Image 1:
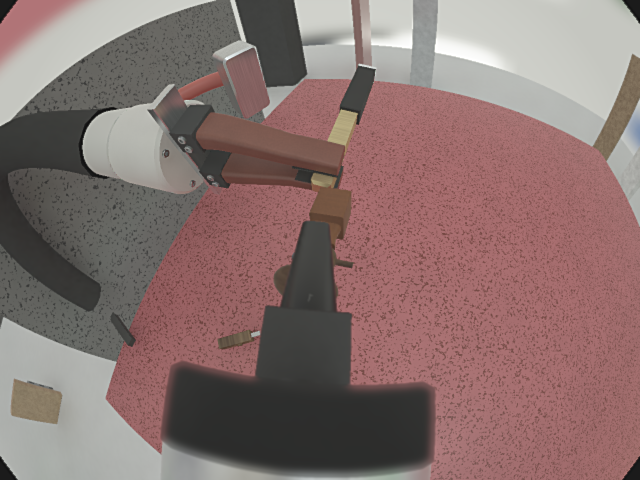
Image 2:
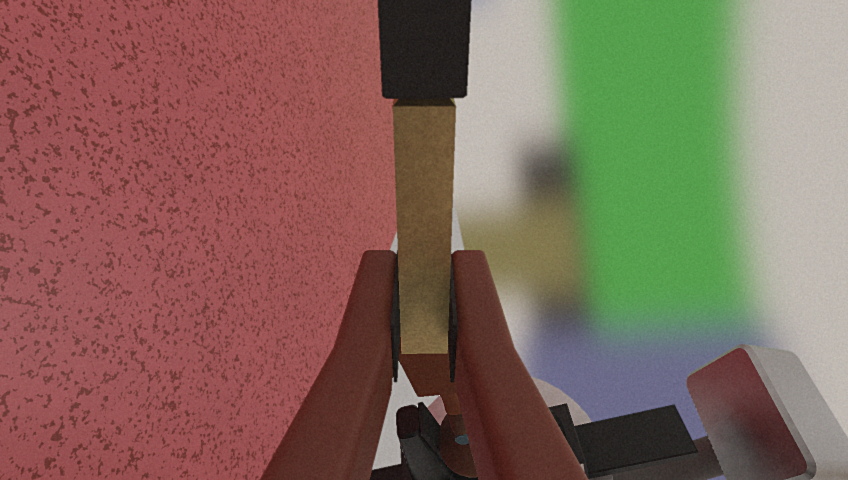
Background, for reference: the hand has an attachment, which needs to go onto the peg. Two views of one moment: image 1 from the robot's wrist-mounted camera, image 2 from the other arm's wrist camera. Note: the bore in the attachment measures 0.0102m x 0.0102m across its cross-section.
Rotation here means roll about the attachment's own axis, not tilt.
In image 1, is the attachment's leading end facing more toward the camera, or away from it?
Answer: Away

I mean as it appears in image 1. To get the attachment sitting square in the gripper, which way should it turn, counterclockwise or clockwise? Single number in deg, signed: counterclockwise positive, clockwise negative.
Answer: -9
